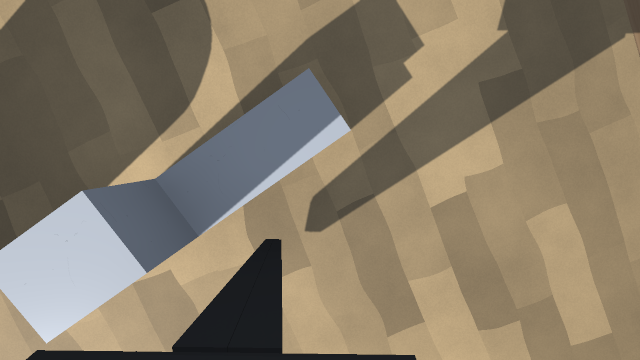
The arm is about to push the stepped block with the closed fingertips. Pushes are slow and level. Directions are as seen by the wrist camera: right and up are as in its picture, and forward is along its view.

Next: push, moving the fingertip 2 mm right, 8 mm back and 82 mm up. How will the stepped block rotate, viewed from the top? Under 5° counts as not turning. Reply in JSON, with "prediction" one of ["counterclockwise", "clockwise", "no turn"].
{"prediction": "counterclockwise"}

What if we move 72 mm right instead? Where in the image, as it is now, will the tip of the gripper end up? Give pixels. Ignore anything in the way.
(426, 253)

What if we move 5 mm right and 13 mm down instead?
(284, 279)
